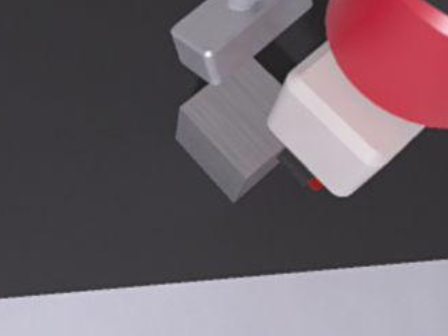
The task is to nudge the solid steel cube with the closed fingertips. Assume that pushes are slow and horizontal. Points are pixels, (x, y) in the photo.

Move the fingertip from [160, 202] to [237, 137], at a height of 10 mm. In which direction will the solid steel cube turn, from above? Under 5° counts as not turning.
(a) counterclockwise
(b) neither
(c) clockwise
b
